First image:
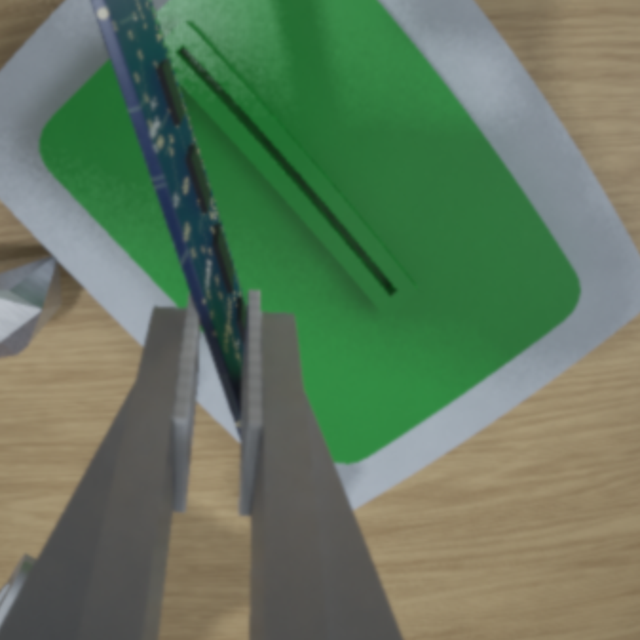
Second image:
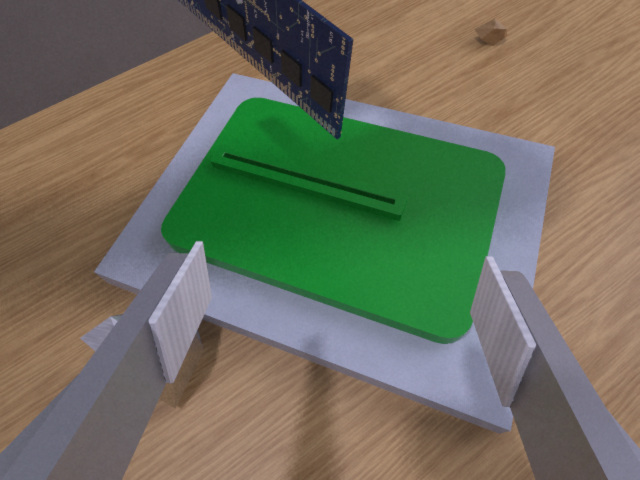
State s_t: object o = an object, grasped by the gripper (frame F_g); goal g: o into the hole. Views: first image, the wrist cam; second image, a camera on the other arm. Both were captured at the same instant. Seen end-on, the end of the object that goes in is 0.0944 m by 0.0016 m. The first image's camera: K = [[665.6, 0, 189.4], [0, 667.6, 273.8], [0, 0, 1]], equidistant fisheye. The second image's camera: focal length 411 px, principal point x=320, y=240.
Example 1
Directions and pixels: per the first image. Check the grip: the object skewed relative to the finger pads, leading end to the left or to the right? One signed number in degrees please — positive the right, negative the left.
0
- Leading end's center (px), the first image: x=222, y=240
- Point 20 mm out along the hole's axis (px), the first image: x=293, y=192
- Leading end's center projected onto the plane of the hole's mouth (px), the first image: x=246, y=159
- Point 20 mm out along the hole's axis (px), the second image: x=301, y=150
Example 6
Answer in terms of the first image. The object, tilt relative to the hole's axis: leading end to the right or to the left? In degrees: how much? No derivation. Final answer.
Left, 4°
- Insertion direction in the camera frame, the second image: [0.06, 0.48, 0.87]
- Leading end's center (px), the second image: x=249, y=61
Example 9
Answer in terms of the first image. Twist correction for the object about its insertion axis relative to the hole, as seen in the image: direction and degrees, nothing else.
counterclockwise 27°
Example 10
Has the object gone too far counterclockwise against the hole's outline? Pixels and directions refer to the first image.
No
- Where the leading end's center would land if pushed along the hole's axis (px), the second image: x=278, y=181
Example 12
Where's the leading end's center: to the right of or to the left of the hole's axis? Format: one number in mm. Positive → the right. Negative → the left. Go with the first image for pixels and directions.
-13.3
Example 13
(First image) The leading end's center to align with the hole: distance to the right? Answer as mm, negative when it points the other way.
13.3
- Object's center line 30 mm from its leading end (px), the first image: x=217, y=324
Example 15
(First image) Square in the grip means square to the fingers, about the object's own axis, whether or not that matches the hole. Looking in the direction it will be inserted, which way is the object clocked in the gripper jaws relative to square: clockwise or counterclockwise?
Counterclockwise
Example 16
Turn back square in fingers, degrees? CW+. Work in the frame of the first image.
+18°
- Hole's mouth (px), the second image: x=304, y=176
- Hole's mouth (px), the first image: x=293, y=174
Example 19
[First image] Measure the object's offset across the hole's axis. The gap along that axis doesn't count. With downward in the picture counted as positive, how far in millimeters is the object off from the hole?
-3.9 mm
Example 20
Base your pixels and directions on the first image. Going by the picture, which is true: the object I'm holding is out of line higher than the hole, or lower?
higher
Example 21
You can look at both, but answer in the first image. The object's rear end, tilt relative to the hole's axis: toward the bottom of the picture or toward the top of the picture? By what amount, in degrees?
Down, 5°
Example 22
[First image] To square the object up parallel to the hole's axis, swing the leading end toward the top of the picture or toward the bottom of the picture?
Down
